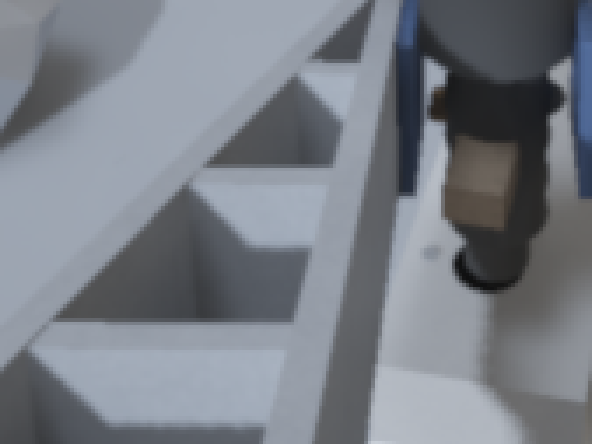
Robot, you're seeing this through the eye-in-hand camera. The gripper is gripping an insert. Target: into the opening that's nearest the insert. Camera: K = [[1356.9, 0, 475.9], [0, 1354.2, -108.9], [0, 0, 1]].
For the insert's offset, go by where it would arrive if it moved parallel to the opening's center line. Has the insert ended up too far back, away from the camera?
Yes
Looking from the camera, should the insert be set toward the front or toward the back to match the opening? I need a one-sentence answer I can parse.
It should be set toward the front.
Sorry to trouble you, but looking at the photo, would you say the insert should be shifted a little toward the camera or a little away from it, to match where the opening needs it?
toward
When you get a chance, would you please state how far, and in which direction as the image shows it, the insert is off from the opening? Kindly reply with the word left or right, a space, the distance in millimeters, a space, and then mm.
right 1.0 mm
